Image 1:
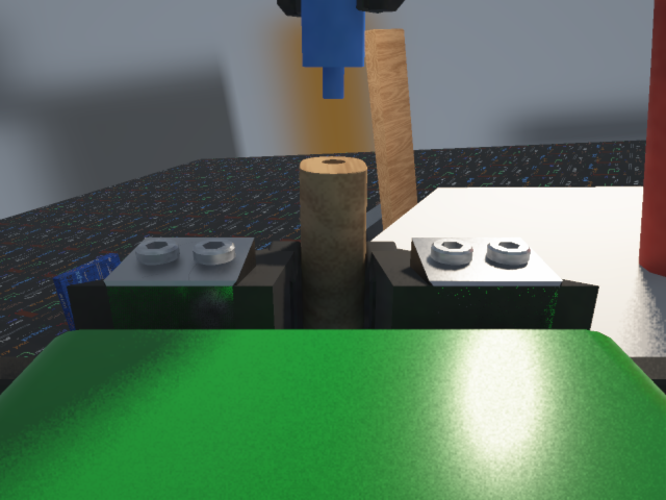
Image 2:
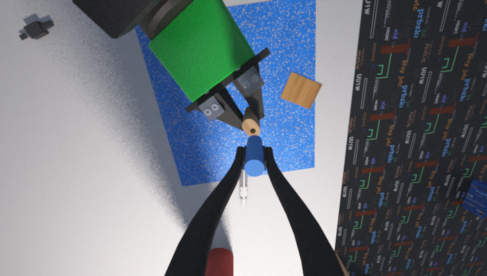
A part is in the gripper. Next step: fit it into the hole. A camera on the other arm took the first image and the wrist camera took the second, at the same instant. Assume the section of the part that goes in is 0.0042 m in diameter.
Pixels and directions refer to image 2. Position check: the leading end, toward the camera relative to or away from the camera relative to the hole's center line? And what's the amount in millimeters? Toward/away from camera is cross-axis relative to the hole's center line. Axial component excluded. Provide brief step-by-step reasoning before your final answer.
Image 2: leading end at [254, 139], hole at [252, 130]
Image 1: leading end at [333, 98], hole at [333, 161]
Let g be the gap along the axis, d the offset away from image 2's camera, and s the offset to the right in image 2
s ≈ 1.6 mm
In image 2 it looks 6.6 mm out along the axis: 0.37 g + 0.93 d - 0.01 s = 6.6
In image 1 it looks 12.4 mm out along the axis: 0.98 g + 0.15 d + 0.1 s = 12.4
Solving: g = 12.1 mm, d = 2.3 mm
Final answer: Away, 2.3 mm
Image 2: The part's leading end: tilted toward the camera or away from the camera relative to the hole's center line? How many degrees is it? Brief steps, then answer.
If it were straight, the part would be seen about 24° from end-on
It's seen about 24° from end-on
Its back end leans 24 - 24 = 0°
Final answer: 0°
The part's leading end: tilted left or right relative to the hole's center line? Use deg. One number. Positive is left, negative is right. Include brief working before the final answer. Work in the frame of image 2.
Leading end at [254, 139]
30 mm back along its center line: [254, 157]
If it were straight, that would be at [254, 157]
The difference has a component of 0.1 px left
At about 1.51 px/mm, that's 0.1 / 1.51 = 0.1 mm
Its back end leans asin(0.1 / 30) = 0° that way
Final answer: 0
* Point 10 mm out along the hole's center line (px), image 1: [333, 110]
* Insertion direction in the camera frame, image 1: [0.00, 0.94, 0.34]
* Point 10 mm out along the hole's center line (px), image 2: [252, 135]
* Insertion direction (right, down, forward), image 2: [0.06, -0.40, 0.91]
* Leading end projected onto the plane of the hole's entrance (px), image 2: [254, 133]
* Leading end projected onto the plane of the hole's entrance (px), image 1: [333, 159]
